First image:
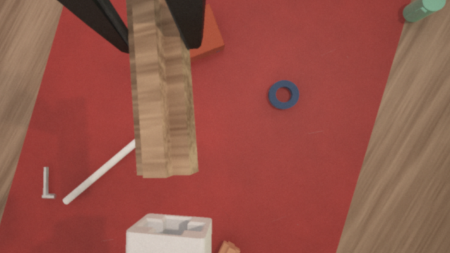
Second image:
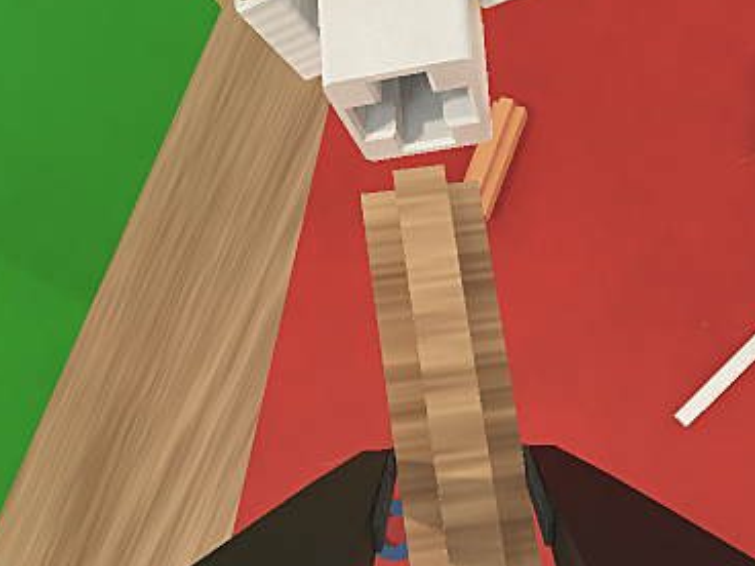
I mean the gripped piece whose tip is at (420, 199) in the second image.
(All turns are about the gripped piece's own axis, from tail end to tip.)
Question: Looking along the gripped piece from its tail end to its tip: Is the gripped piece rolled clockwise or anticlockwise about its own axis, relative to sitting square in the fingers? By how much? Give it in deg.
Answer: 1 deg clockwise

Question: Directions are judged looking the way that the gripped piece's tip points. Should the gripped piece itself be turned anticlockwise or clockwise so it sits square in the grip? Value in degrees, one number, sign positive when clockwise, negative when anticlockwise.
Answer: -1
